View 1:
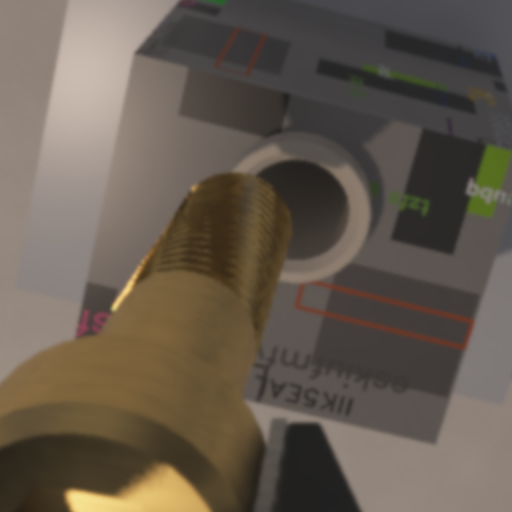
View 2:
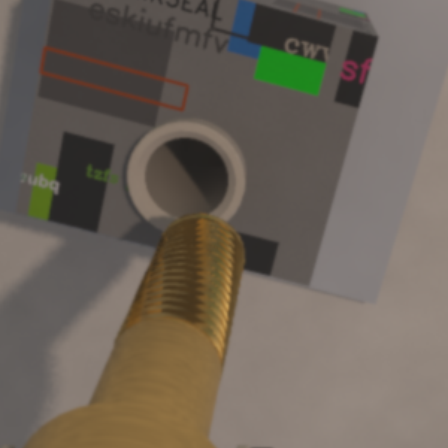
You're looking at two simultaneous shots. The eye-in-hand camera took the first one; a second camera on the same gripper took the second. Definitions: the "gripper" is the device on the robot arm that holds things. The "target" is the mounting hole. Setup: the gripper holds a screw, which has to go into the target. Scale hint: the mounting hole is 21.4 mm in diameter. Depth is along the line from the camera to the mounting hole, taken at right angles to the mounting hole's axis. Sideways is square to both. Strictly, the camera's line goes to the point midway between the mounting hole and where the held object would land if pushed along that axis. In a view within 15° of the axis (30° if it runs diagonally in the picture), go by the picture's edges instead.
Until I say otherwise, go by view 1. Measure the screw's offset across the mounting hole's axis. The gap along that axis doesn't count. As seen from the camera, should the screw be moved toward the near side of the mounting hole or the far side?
far
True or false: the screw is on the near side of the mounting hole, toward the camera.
True
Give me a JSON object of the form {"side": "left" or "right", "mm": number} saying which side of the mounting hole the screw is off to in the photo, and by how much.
{"side": "left", "mm": 10.0}
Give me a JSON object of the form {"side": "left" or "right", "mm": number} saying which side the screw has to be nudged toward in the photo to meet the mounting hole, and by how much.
{"side": "right", "mm": 10.0}
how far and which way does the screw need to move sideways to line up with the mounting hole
10.0 mm right
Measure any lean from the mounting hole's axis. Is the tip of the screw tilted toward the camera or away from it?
away
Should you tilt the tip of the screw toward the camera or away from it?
toward
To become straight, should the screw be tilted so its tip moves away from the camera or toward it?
It should be tilted so its tip moves toward the camera.
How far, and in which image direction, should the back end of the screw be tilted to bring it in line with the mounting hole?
1.6° to the right
